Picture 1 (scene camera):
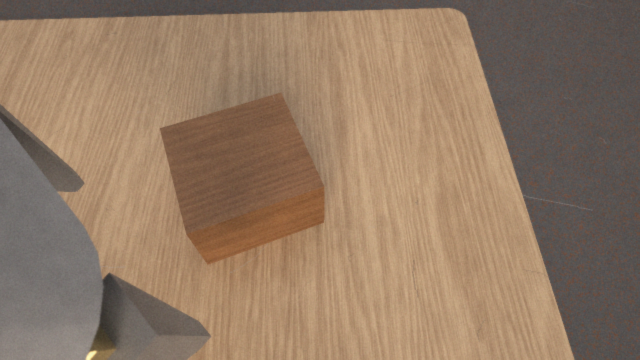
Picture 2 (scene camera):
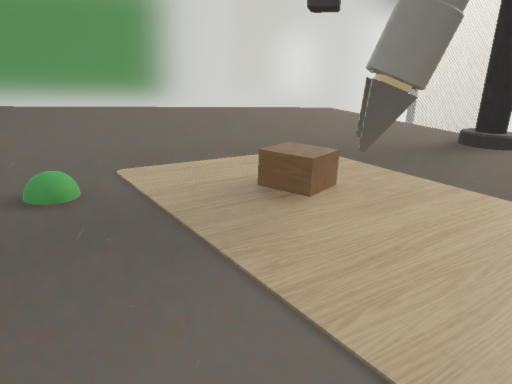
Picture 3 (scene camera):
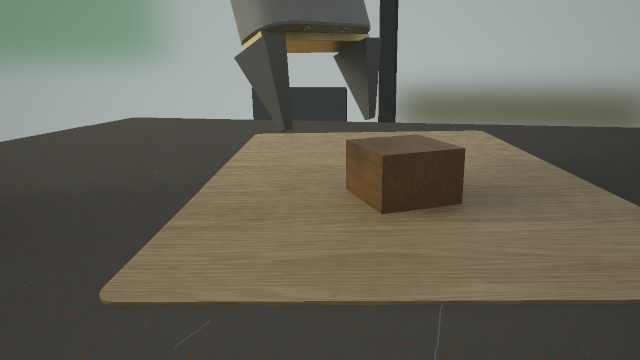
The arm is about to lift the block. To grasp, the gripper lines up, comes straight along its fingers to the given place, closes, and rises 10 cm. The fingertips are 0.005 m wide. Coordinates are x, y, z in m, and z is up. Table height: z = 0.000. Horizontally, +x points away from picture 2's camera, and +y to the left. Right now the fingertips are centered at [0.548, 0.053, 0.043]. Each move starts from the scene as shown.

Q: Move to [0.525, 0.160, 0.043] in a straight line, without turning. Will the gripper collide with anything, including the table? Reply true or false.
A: false

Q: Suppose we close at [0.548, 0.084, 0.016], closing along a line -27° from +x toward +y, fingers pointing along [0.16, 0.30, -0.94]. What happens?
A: A finger hits the block on the way in.

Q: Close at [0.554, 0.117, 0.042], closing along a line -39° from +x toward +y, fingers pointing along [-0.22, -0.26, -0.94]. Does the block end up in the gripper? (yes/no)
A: no

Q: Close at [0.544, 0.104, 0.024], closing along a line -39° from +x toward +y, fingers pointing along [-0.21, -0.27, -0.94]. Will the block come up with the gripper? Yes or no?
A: Yes

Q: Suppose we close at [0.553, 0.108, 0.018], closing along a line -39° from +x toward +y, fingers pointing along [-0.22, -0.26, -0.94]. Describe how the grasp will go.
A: It's held firmly, and lifts cleanly.

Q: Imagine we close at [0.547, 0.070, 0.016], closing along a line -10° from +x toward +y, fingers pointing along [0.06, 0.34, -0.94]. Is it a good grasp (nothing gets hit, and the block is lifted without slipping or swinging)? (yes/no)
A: no
